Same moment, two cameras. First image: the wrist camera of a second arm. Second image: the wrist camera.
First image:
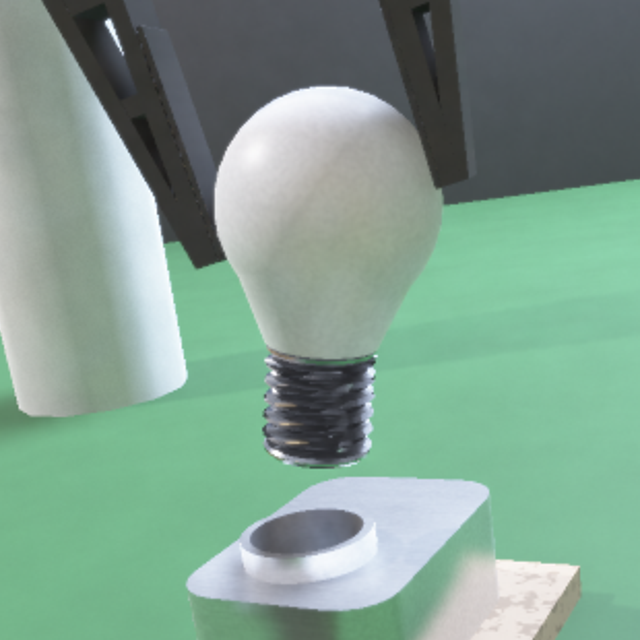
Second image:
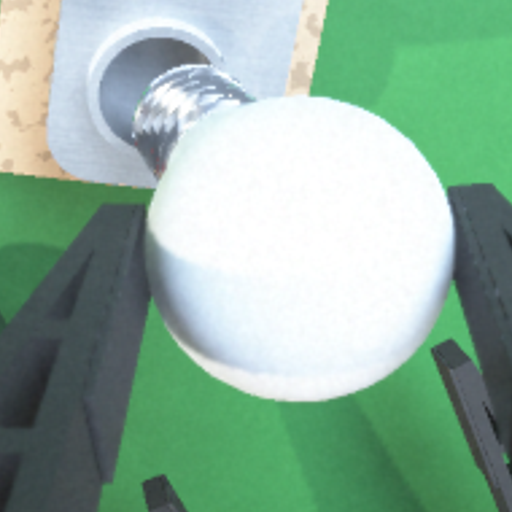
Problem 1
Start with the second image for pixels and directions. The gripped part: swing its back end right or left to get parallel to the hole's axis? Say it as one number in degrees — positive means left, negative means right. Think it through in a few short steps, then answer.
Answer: Leading end at [190, 119]
50 mm back along its center line: [357, 314]
If it were straight, that would be at [254, 330]
The difference has a component of 105.4 px right
At about 10.91 px/mm, that's 105.4 / 10.91 = 9.7 mm
Its back end leans asin(9.7 / 50) = 11° that way, so its leading end points left
Answer: 11
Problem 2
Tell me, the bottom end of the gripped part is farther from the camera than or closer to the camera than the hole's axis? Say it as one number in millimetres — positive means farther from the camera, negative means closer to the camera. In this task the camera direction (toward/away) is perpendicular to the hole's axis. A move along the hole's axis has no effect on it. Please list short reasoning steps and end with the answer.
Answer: The second image: leading end at [190, 119], hole at [159, 95]
The first image: leading end at [316, 449], hole at [306, 530]
Let g be the gap along the axis, d the offset away from the second image's camera, and s the offset to the right in the second image
s ≈ 3.3 mm
In the second image it looks 4.1 mm out along the axis: 0.37 g + 0.93 d - 0.03 s = 4.1
In the first image it looks 12.0 mm out along the axis: 0.93 g - 0.36 d - 0.06 s = 12.0
Solving: g = 12.9 mm, d = -0.6 mm
Answer: -0.6
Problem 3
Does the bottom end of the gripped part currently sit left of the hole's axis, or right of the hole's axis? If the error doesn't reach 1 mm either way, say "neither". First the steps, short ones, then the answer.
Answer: Leading end at [190, 119], hole at [159, 95]
Gap along the axis ≈ 12.9 mm
Pushed straight in, it lands at [180, 86]
Its miss has a component of 22.3 px right
Scale that way ≈ 6.74 px/mm
Offset = 22.3 / 6.74 = 3.3 mm
Answer: right
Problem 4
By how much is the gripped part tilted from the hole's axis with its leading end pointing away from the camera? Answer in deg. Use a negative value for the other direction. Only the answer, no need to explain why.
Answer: -3
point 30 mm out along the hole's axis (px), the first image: [277, 344]
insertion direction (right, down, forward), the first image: [0.13, 0.94, 0.31]
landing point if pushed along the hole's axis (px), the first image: [327, 526]
